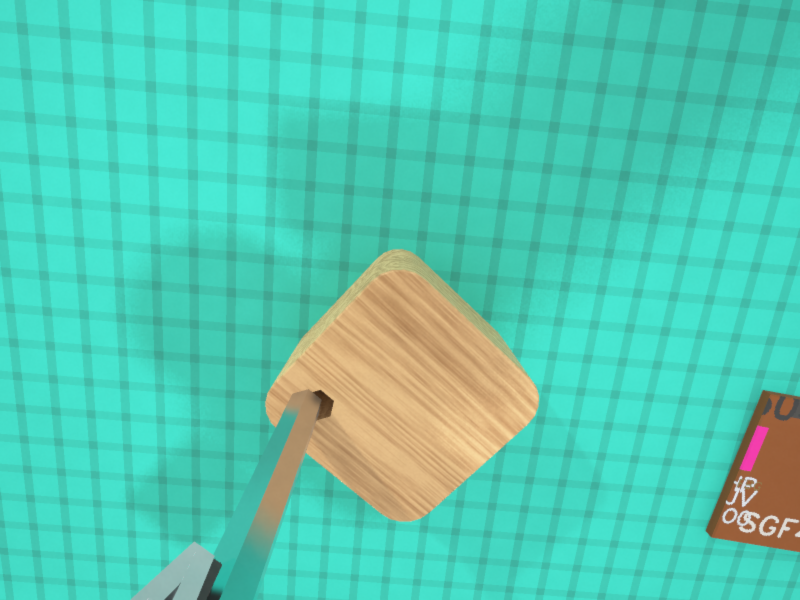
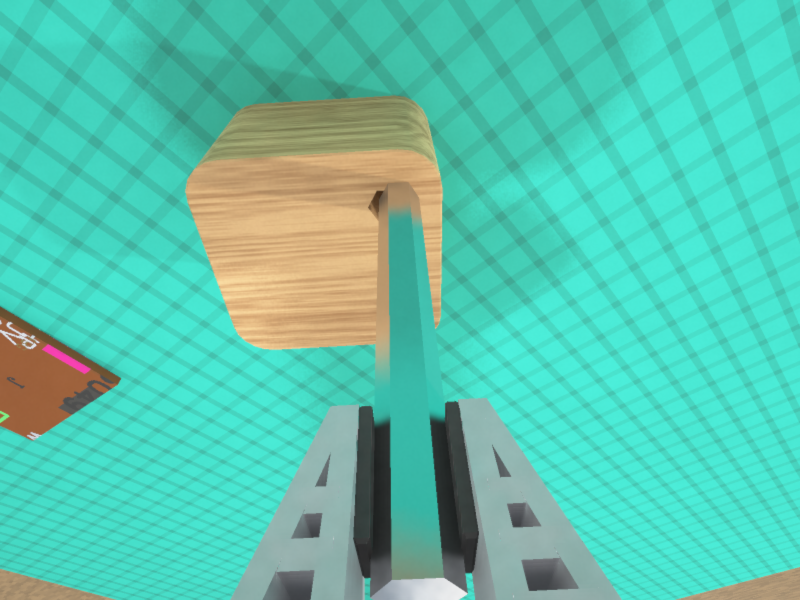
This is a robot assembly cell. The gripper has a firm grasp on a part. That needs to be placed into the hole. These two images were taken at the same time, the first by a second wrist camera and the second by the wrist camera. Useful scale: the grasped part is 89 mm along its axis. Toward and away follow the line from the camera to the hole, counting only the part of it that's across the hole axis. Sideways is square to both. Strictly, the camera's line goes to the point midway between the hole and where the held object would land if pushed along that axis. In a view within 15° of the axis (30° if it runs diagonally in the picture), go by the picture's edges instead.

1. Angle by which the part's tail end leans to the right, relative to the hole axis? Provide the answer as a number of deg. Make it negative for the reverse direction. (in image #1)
0
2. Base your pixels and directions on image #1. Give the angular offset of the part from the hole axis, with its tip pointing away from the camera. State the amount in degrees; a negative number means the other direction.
0
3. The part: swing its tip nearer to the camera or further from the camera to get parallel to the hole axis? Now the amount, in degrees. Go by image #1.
0 deg
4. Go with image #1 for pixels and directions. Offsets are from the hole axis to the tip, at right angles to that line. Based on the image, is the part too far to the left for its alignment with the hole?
Yes
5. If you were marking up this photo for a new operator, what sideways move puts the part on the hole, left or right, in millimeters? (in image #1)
Right, 3.4 mm
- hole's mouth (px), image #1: (317, 405)
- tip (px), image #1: (305, 404)
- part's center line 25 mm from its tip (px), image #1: (286, 451)
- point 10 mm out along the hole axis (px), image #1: (311, 422)
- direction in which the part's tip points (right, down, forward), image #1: [0.00, -0.24, 0.97]
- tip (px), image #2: (399, 198)
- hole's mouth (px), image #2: (388, 206)
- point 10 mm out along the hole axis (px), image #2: (388, 226)
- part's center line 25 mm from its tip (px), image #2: (401, 253)
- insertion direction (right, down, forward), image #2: [-0.03, -0.63, 0.77]
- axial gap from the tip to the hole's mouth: 0.2 mm
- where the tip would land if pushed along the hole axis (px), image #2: (399, 198)
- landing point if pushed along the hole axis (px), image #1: (305, 404)
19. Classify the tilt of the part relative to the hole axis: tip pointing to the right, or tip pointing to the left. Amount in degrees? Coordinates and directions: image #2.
0 deg
